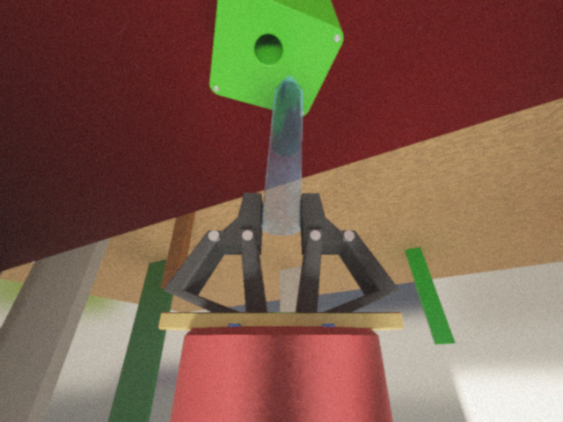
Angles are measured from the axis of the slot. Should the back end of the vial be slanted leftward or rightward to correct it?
It should be slanted rightward.
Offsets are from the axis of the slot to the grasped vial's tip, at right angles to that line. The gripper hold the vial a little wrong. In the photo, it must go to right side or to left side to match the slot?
Left side
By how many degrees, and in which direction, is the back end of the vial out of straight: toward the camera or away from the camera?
3°, away from the camera
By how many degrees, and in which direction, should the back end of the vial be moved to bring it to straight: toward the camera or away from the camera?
3°, toward the camera
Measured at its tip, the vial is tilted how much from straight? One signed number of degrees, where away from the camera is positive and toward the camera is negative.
-3°
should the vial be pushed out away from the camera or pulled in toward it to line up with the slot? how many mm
pulled in toward the camera, 13 mm
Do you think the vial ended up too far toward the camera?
No
